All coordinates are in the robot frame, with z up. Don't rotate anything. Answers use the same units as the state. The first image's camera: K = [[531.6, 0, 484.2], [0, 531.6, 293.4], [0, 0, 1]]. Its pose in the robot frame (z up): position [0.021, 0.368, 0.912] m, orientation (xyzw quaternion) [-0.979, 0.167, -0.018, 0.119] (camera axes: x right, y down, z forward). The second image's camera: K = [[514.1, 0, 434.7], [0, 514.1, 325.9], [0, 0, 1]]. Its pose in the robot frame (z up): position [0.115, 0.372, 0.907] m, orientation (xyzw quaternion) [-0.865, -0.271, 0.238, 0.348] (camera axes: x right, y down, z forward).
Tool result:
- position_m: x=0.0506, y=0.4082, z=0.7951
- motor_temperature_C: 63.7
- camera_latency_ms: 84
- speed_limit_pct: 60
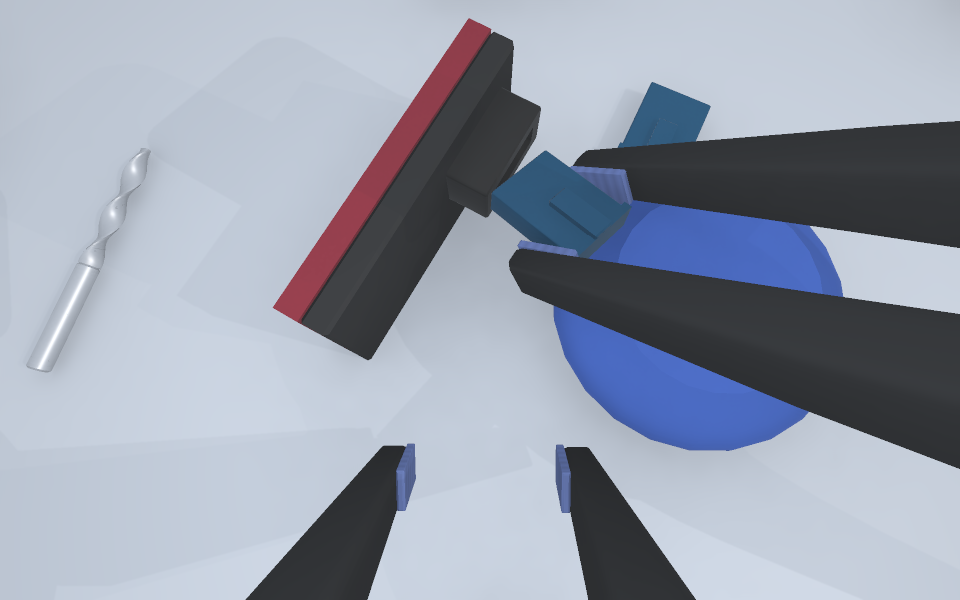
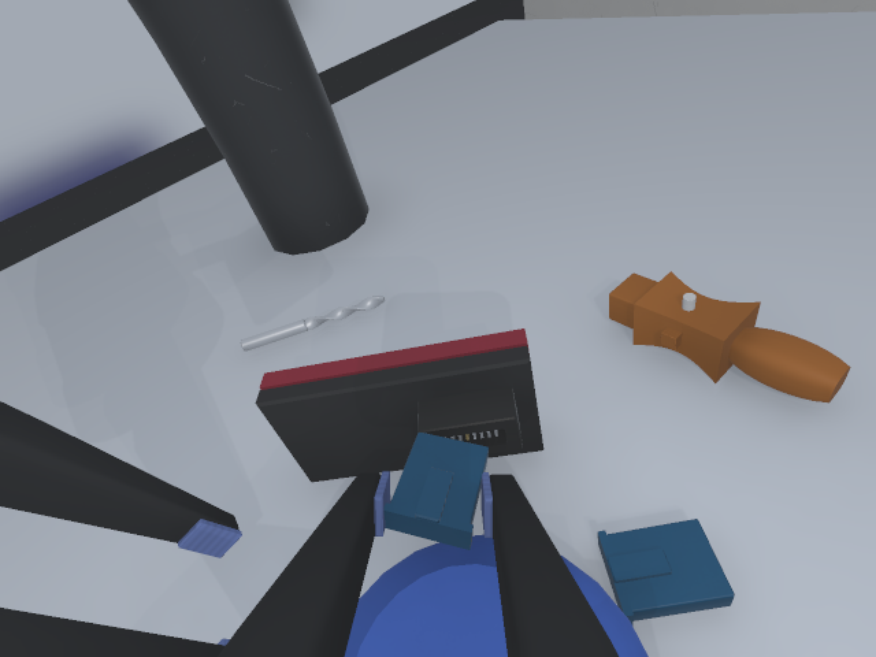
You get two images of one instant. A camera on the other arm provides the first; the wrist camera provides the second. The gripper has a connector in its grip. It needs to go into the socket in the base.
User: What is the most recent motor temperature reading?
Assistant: 63.7 C
